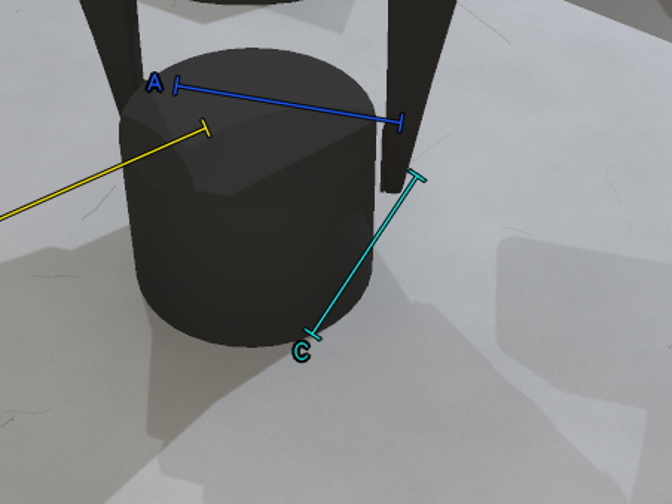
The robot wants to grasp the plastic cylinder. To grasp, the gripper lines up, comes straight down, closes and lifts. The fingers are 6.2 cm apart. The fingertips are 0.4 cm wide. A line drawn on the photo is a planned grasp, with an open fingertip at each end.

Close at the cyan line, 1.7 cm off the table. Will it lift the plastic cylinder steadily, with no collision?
No
